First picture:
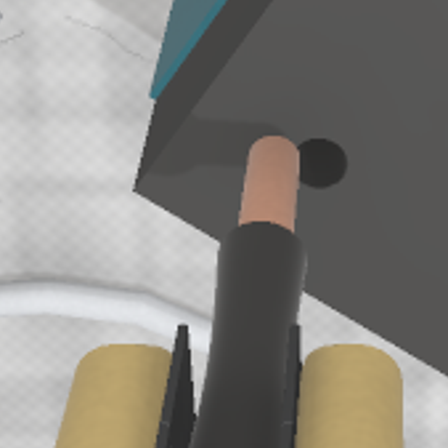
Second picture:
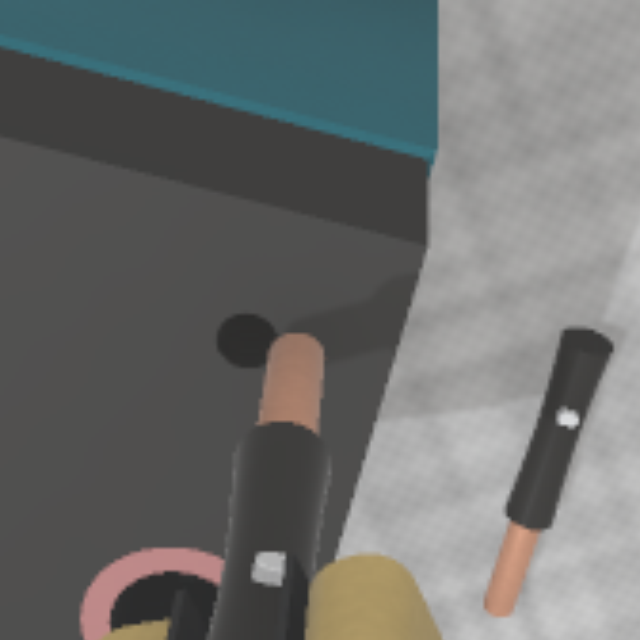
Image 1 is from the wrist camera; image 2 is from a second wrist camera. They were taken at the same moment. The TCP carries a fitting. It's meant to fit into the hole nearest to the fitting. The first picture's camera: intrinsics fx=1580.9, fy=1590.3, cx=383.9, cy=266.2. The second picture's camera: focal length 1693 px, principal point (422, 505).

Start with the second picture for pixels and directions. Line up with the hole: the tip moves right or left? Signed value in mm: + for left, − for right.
+3.6
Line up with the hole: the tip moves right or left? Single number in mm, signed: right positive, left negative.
-3.6
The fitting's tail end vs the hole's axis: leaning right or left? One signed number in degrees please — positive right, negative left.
+0.4
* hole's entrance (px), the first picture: (319, 163)
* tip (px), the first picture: (274, 157)
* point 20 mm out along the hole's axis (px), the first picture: (311, 308)
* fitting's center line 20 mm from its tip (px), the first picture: (256, 305)
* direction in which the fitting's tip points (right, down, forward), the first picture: [0.00, -0.55, 0.84]
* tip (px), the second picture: (297, 356)
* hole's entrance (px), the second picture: (247, 341)
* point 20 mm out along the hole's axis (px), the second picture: (217, 494)
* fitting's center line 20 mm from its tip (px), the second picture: (276, 511)
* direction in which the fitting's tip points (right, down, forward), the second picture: [0.00, -0.55, 0.84]
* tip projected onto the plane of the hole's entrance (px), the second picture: (298, 344)
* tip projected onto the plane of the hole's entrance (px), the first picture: (275, 146)
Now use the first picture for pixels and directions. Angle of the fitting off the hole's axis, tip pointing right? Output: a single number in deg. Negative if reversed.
+0.5
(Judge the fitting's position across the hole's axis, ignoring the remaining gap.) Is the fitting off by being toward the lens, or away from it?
Toward the lens, 1.2 mm.
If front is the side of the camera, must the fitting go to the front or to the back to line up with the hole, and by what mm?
To the back, 1.2 mm.
